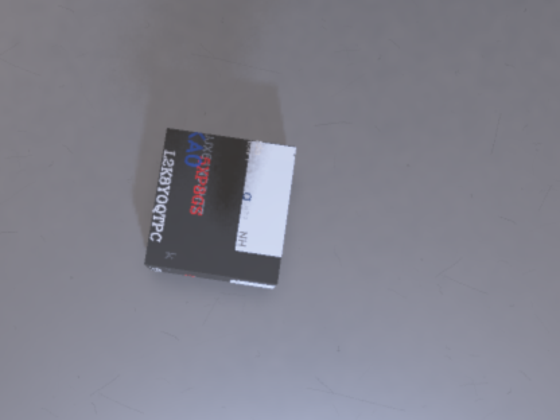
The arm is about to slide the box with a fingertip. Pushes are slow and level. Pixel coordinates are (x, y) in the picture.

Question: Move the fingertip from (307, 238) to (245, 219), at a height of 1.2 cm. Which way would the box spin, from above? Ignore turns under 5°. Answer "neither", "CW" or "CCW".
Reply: neither
